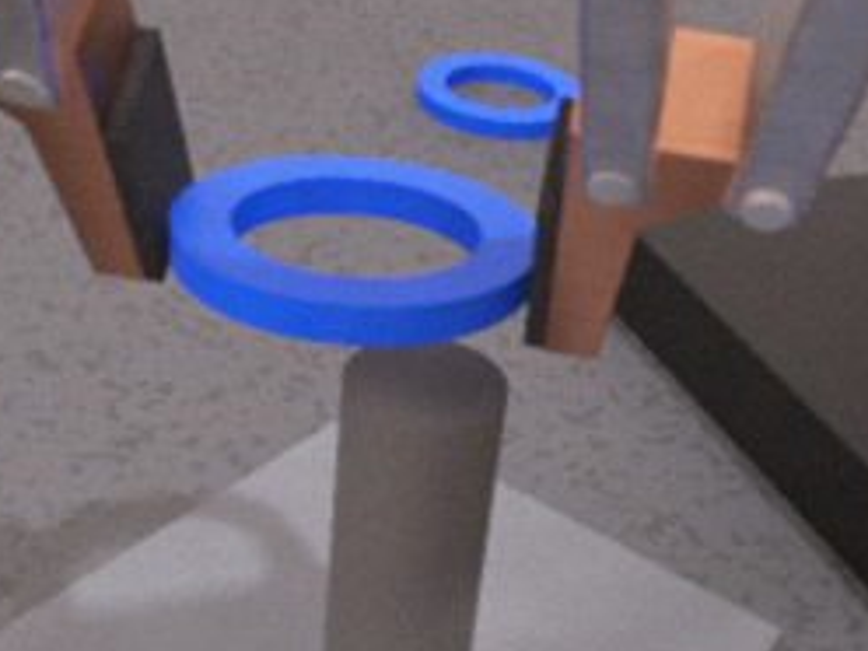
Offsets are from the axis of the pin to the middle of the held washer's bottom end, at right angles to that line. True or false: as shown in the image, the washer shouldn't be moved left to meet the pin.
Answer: True

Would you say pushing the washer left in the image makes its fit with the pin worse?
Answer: Yes

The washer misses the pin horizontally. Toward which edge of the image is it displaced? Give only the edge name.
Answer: left

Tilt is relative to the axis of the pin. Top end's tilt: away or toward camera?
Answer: away

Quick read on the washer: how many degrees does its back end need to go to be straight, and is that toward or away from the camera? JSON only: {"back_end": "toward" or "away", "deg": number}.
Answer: {"back_end": "toward", "deg": 5}

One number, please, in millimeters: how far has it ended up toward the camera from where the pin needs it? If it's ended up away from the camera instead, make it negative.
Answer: -9.5 mm
